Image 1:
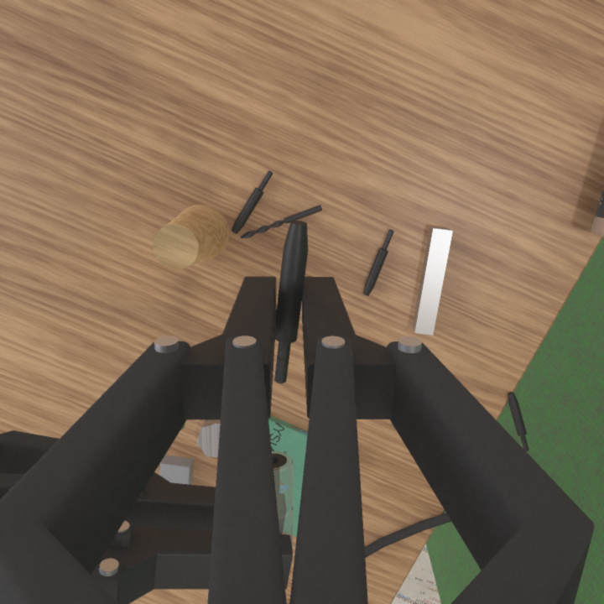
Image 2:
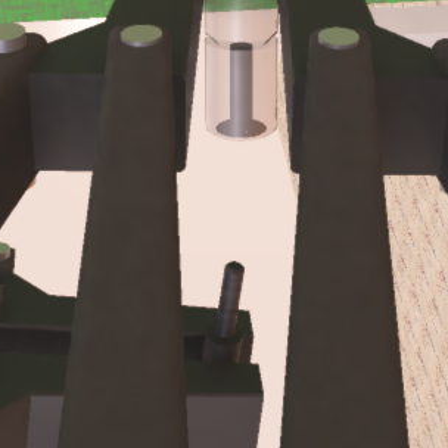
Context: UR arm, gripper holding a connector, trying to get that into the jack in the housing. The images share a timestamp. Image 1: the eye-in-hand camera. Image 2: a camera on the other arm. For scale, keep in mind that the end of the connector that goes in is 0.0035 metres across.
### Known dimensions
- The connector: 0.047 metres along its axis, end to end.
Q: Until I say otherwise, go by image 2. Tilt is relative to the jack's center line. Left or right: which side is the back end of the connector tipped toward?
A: Left
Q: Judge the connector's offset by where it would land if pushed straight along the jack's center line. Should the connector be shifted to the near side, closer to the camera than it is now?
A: Yes
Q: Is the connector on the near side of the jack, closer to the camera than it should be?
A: No
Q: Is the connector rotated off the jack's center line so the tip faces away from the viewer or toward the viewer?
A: toward
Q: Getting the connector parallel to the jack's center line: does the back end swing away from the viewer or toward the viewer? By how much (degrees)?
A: 6° toward
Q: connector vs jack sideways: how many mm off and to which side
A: 1 mm, left
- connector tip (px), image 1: (280, 381)
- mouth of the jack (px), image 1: (273, 460)
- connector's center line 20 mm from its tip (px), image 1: (287, 318)
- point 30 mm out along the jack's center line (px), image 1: (272, 367)
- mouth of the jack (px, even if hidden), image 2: (241, 127)
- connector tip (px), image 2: (235, 265)
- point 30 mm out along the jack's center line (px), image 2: (241, 294)
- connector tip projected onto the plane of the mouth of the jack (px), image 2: (235, 122)
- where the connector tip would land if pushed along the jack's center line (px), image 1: (280, 461)
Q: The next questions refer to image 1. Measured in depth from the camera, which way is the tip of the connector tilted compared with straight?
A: Away from the camera
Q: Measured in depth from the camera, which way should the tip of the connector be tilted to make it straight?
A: Toward the camera
